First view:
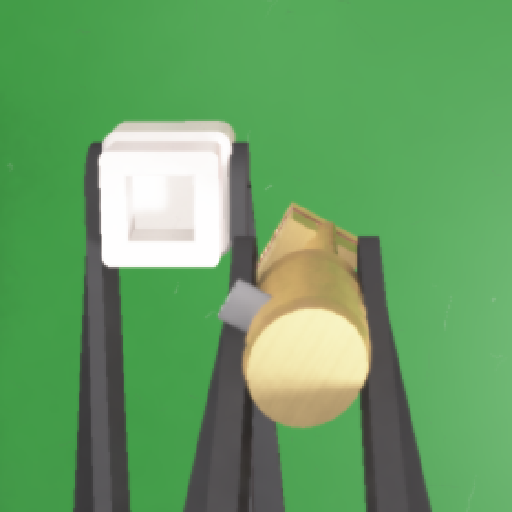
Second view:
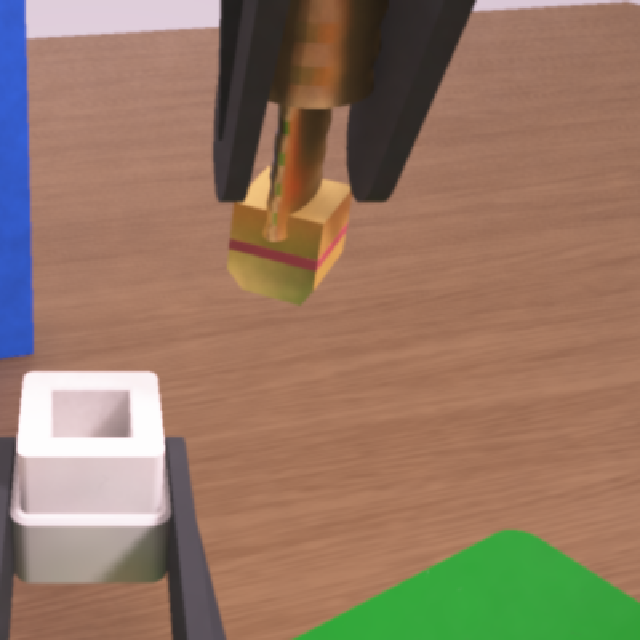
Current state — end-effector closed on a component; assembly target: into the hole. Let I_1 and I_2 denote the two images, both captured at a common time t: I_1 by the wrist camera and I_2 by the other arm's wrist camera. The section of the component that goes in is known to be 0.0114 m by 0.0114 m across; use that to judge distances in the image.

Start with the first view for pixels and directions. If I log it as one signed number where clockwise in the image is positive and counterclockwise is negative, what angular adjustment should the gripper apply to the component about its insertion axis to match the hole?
-29°
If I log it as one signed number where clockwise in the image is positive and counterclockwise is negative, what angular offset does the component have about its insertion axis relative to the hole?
29°
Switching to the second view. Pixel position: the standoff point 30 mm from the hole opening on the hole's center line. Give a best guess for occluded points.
[90, 221]
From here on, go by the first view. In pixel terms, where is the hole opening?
[159, 209]
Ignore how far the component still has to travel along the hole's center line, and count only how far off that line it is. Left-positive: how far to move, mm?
25.1 mm
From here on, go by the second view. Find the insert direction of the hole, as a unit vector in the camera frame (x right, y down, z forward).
[0.00, 0.80, 0.60]
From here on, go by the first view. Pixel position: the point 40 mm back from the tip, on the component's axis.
[306, 344]
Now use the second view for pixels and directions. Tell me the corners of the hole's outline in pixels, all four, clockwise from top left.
[51, 388], [129, 388], [132, 436], [48, 436]
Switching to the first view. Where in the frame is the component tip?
[306, 245]
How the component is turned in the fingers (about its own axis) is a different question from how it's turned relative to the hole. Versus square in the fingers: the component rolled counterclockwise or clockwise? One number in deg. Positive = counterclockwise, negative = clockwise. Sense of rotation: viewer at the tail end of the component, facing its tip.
-29
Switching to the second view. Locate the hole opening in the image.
[90, 411]
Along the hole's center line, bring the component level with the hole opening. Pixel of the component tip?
[265, 413]
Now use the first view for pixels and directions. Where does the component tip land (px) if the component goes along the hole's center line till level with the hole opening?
[306, 212]
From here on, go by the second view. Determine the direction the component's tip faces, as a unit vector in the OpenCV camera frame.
[0.00, 0.78, 0.62]
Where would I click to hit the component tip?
[282, 283]
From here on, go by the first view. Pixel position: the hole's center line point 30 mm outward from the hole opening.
[133, 258]
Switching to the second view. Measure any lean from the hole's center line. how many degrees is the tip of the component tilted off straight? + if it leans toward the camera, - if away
-2°
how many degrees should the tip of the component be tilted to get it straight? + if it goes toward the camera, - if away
+2°
